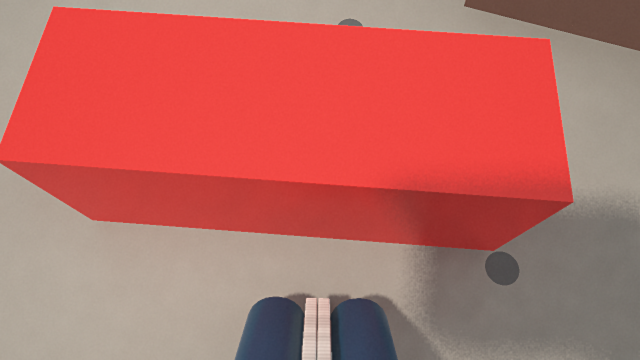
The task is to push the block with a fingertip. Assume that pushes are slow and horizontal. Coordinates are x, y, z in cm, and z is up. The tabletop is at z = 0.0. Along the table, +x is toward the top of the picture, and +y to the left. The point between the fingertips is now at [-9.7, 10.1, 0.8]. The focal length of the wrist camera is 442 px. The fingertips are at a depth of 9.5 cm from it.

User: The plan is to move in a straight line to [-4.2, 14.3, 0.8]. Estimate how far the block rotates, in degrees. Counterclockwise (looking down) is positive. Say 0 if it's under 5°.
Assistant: -30

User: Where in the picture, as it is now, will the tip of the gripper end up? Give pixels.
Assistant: [157, 103]

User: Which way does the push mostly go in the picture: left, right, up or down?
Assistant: up

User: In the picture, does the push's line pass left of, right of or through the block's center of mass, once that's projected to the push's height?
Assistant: Left of it

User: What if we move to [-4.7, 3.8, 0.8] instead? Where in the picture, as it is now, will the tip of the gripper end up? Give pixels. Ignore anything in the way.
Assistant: [560, 120]
